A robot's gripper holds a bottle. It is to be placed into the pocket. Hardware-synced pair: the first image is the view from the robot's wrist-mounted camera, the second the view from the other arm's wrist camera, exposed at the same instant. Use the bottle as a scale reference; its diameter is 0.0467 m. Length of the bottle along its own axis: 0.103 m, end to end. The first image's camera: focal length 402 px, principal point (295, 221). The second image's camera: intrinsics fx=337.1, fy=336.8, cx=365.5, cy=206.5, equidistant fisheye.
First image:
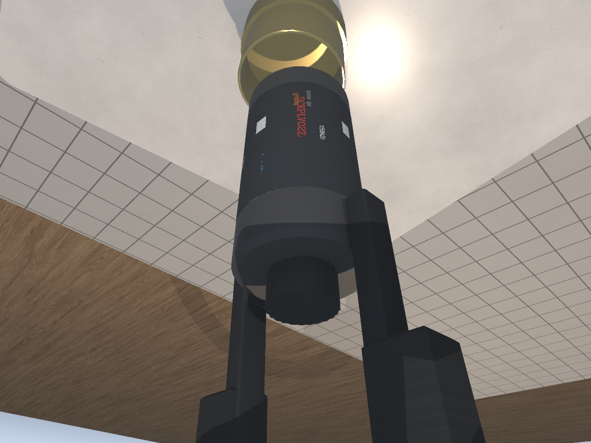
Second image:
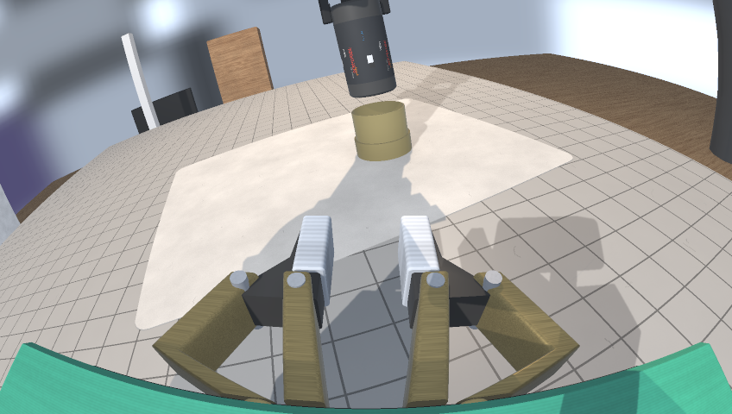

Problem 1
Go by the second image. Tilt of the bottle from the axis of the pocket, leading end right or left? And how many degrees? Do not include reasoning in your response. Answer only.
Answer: 2° right

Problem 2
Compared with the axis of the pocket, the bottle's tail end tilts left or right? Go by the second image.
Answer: left
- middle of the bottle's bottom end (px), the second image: (373, 91)
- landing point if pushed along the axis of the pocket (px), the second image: (376, 106)
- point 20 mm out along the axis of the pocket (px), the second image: (374, 88)
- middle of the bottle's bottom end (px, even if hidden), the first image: (299, 110)
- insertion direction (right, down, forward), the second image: [0.17, 0.85, 0.50]
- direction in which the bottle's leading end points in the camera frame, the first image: [-0.01, -0.78, 0.63]
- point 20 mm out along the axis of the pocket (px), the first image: (289, 108)

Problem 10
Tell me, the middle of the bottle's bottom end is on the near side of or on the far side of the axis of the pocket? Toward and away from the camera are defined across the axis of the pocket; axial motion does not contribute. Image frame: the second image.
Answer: far side

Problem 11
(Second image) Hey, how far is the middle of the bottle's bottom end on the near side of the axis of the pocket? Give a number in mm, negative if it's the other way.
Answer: -5.8
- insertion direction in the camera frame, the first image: [0.04, -0.77, 0.63]
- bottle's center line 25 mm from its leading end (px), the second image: (368, 67)
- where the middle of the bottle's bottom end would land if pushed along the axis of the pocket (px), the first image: (300, 91)
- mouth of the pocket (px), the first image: (291, 83)

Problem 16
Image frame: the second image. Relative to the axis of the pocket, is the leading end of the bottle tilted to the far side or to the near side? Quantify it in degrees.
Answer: 1° to the near side
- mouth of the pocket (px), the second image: (377, 107)
